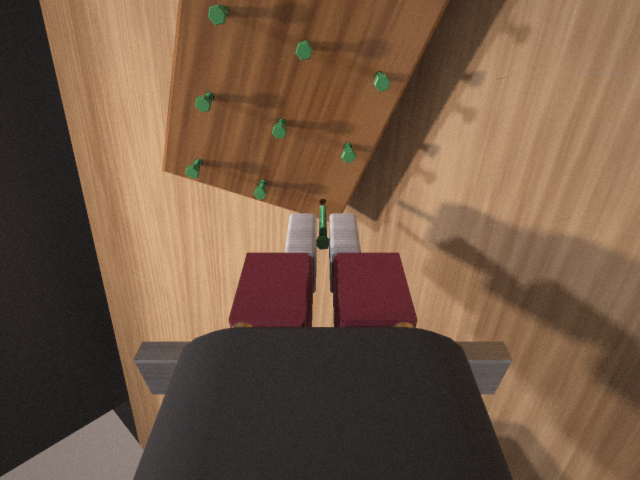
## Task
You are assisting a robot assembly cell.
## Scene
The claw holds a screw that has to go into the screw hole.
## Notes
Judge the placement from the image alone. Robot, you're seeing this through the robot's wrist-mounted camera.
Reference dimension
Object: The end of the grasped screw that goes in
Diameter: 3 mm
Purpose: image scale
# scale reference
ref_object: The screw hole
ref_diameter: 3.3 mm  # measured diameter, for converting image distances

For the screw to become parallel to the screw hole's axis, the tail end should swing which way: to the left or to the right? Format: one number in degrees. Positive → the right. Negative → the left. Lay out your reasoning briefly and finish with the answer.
Tip at (322, 208)
20 mm back along its center line: (322, 236)
If it were straight, that would be at (322, 238)
The difference has a component of 0.5 px to the right
At about 2.68 px/mm, that's 0.5 / 2.68 = 0.2 mm
Its tail end leans asin(0.2 / 20) = 1° that way, so its tip points to the left
=> -1
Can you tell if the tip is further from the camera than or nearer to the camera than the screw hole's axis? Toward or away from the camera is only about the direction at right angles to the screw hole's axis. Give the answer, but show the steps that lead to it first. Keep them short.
Tip at (322, 208), screw hole at (323, 201)
Gap along the axis ≈ 7.2 mm
Pushed straight in, it lands at (323, 198)
Its miss has a component of 3.1 px nearer to the camera
Scale that way ≈ 1.94 px/mm
Offset = 3.1 / 1.94 = 1.6 mm
=> nearer
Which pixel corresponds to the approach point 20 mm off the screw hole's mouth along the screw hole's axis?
(322, 229)
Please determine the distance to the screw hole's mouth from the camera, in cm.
15.5 cm
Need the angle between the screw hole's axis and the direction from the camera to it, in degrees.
33°
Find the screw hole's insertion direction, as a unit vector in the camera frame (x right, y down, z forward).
[0.01, -0.63, 0.78]
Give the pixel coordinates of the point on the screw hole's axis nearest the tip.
(322, 211)
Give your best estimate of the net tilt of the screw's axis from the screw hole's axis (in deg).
2°
